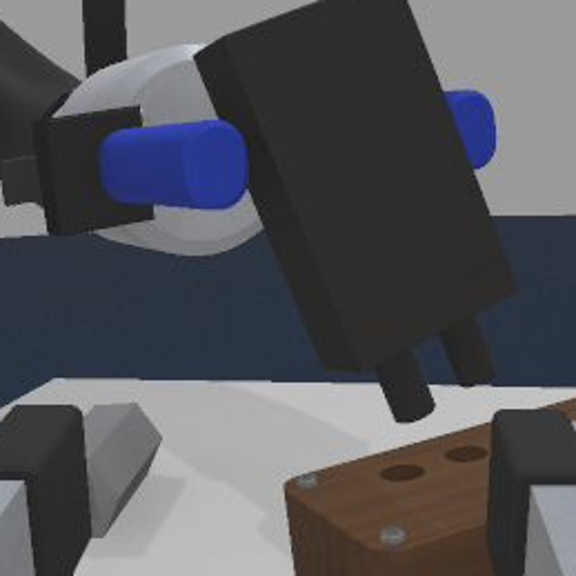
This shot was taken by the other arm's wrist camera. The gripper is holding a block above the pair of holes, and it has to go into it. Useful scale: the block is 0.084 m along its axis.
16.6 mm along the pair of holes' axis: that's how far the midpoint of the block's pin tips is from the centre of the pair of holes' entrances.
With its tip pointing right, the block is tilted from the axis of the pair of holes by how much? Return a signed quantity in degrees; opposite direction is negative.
+17
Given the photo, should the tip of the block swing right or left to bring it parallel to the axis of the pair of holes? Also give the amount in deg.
Left, 17°
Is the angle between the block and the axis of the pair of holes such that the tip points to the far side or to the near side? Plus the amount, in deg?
Near side, 1°
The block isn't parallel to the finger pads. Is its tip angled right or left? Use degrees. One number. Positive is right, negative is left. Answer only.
+14
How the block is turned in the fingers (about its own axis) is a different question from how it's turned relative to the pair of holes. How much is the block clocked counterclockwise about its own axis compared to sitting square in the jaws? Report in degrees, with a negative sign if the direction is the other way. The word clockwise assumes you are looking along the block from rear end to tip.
-1
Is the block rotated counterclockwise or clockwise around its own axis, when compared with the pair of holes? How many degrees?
0°
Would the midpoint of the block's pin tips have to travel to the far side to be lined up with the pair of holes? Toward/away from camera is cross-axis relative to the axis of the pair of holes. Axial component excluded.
Yes
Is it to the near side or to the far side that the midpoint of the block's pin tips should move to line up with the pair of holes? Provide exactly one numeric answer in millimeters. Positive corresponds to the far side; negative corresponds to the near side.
+5.7
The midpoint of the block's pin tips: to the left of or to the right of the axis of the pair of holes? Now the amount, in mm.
Right, 3.8 mm
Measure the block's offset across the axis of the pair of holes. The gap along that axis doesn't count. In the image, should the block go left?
Yes
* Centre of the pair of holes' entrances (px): (434, 463)
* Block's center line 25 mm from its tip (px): (404, 286)
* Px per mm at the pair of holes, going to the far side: 1.7
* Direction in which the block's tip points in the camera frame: [0.36, 0.88, 0.29]
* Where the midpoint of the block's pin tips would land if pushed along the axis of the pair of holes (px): (453, 471)
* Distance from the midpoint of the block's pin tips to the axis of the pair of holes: 6.8 mm
